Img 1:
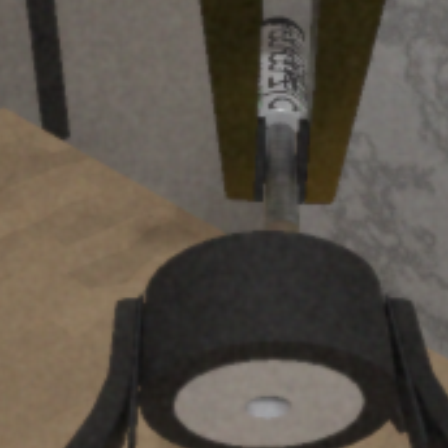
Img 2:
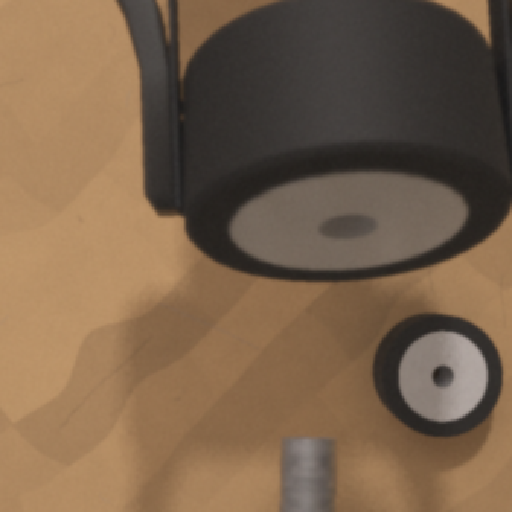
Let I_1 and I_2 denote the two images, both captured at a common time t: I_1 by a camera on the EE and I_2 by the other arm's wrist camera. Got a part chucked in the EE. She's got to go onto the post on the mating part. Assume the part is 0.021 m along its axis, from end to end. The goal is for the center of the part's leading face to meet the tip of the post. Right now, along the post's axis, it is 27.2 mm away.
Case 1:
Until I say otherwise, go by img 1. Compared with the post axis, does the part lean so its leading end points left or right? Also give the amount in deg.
left, 3°

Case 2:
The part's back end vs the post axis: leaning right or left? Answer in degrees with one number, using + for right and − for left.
3

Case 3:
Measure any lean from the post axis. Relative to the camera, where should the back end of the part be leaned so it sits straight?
Toward the camera

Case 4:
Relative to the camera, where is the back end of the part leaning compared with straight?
Away from the camera

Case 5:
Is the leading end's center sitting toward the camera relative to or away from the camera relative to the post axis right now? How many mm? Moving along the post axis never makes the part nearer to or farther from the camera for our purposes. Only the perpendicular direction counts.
toward, 8.3 mm

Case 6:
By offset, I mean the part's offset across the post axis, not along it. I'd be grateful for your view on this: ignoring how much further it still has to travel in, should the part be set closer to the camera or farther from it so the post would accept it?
farther

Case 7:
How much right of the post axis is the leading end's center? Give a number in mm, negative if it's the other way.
-3.9

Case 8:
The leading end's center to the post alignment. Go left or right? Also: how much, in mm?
right, 3.9 mm
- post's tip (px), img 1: (281, 233)
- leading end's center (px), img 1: (262, 297)
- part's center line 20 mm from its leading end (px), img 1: (268, 402)
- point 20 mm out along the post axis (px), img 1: (283, 302)
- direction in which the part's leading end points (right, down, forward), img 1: [0.00, -0.71, 0.70]
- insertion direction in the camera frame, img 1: [0.07, -0.53, 0.85]
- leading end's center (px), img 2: (348, 227)
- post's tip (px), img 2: (309, 438)
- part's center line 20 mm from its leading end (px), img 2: (336, 93)
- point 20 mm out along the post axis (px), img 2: (311, 289)
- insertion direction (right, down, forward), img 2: [-0.02, 0.99, -0.13]
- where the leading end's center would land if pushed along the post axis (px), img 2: (346, 441)
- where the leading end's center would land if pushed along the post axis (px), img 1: (262, 202)

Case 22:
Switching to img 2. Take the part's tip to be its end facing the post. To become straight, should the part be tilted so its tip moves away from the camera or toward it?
It should be tilted so its tip moves away from the camera.
